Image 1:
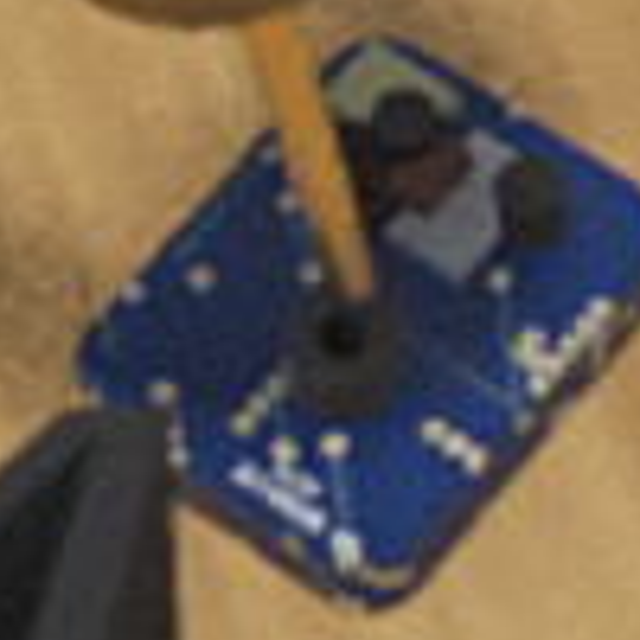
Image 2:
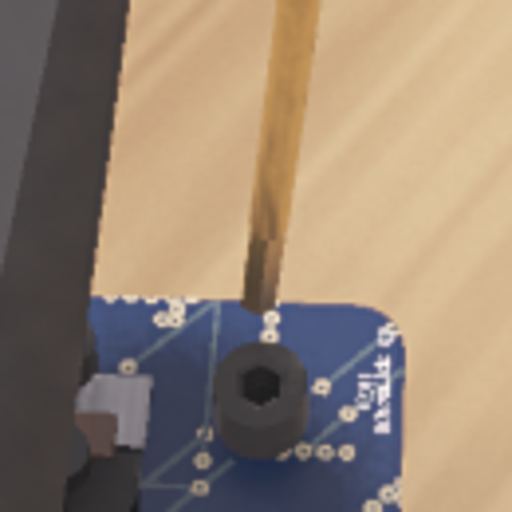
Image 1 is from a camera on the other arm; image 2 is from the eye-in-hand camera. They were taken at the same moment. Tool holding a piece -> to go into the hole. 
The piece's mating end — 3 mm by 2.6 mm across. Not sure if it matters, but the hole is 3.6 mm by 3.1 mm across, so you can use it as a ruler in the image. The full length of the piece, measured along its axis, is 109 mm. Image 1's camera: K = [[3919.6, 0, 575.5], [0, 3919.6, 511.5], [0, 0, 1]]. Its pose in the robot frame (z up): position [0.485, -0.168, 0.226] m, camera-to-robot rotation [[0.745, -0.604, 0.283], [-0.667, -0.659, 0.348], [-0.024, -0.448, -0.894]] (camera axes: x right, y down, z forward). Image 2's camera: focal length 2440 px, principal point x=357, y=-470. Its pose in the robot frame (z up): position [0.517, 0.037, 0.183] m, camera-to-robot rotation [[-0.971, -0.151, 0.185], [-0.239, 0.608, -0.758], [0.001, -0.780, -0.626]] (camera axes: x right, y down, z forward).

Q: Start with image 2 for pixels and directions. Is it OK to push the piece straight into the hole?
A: No. Swing the piece's upper end 6° left, pivoting on its lower end. Twist it 2° clockwise, as seen from its upper end. Shift the piece 1.8 mm to the near side. Then guide it straight in.
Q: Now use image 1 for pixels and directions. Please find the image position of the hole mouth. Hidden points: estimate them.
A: x=340, y=334
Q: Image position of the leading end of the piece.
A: x=353, y=280
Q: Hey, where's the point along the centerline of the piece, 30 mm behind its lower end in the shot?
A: x=274, y=39
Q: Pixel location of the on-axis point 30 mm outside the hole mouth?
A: x=298, y=71
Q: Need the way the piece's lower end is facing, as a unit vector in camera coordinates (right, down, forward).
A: [0.09, 0.37, 0.92]
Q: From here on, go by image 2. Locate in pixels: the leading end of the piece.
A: x=258, y=300
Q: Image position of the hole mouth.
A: x=260, y=383
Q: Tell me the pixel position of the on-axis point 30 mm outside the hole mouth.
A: x=250, y=143
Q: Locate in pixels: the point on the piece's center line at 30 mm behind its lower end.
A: x=292, y=50
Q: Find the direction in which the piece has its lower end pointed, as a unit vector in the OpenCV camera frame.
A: [-0.10, 0.77, 0.63]
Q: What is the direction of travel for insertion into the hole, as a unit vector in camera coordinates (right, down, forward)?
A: [0.00, 0.78, 0.63]
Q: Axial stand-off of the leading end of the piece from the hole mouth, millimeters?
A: 8.4 mm
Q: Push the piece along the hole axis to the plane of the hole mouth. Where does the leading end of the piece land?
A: x=260, y=362
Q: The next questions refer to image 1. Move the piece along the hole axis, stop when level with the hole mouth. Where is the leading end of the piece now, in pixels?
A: x=363, y=348
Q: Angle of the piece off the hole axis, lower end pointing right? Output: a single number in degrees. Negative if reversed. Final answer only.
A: +4
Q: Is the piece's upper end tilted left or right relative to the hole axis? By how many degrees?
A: left, 4°
